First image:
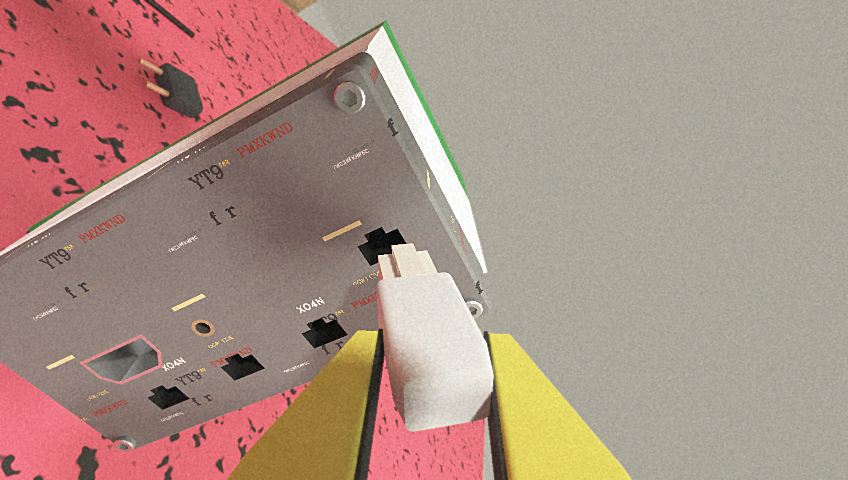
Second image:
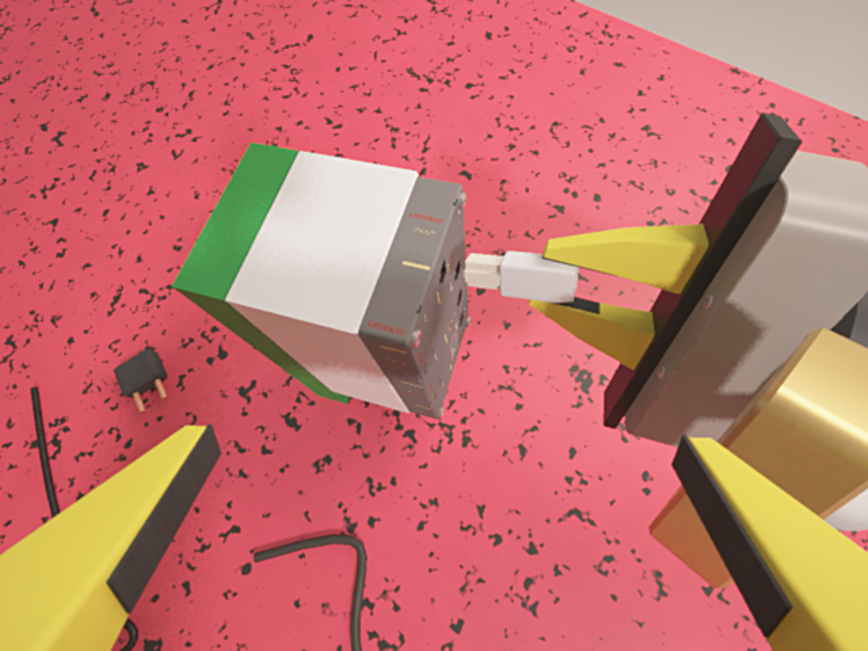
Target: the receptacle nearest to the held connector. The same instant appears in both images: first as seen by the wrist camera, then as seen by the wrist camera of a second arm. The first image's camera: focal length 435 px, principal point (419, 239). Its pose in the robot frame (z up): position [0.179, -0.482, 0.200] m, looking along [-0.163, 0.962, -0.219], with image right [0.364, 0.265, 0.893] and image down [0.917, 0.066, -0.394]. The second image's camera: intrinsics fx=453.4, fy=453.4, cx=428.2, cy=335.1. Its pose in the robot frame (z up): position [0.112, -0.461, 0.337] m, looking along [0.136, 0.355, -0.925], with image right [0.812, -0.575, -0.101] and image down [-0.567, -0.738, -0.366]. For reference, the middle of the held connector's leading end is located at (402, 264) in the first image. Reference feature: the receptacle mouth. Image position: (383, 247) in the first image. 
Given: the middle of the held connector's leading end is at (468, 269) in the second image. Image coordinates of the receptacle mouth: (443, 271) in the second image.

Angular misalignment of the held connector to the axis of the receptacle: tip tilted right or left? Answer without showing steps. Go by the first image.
left

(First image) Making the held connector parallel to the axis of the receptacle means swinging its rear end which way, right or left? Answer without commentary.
left

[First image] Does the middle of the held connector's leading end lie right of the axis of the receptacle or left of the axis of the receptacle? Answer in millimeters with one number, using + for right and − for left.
5.1

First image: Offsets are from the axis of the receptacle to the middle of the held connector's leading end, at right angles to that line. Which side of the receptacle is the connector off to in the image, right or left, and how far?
Right, 5.1 mm

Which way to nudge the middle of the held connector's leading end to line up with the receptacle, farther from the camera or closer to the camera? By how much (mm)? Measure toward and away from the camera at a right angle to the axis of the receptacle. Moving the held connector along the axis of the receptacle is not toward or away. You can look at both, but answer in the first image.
farther, 2.6 mm

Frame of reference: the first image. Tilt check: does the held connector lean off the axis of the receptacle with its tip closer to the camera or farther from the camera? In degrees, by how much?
farther, 6 degrees

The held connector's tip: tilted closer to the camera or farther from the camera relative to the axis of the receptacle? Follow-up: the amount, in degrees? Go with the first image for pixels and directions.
farther, 6 degrees

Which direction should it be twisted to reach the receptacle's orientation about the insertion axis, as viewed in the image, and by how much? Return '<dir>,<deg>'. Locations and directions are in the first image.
counterclockwise,26

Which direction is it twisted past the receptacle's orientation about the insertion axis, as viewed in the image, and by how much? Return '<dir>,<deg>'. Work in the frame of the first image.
clockwise,26
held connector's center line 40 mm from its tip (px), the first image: (444, 386)
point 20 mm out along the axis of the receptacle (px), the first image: (378, 295)
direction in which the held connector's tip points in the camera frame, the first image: [-0.19, -0.42, 0.89]
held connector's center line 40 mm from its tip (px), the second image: (567, 280)
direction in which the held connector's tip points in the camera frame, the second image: [-0.91, -0.16, 0.38]
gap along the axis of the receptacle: 11.3 mm
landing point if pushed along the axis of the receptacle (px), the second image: (442, 264)
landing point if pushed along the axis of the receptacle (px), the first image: (403, 240)
